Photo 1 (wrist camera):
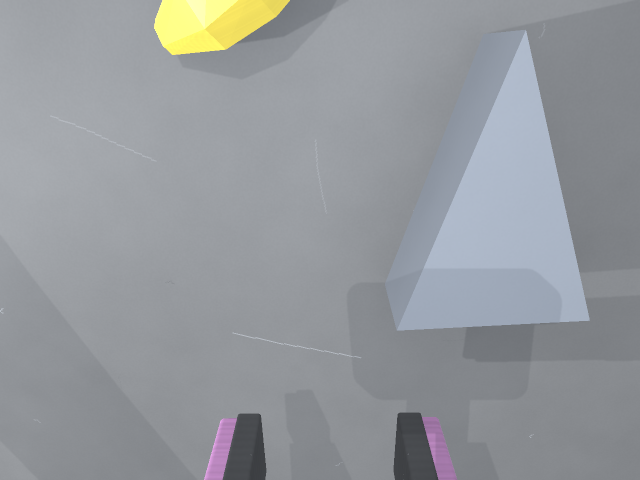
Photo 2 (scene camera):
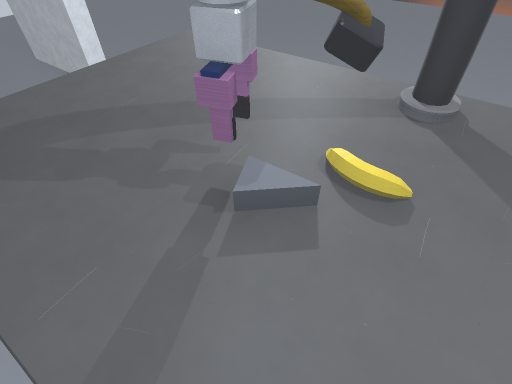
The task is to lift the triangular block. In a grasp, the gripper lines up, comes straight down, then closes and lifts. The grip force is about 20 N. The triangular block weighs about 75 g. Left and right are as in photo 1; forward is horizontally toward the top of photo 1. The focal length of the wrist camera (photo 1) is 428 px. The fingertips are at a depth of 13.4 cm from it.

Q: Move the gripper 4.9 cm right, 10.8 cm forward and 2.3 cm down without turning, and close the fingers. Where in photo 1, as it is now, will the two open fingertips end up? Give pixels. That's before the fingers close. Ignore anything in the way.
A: (440, 69) and (599, 66)

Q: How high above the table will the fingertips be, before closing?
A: 2.7 cm

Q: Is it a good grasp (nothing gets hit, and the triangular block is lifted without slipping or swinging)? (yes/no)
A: yes

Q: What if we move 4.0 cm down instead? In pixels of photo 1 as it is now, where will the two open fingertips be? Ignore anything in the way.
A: (276, 359) and (379, 358)

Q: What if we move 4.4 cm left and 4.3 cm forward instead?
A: (93, 329) and (243, 328)

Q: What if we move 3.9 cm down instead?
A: (276, 360) and (380, 359)
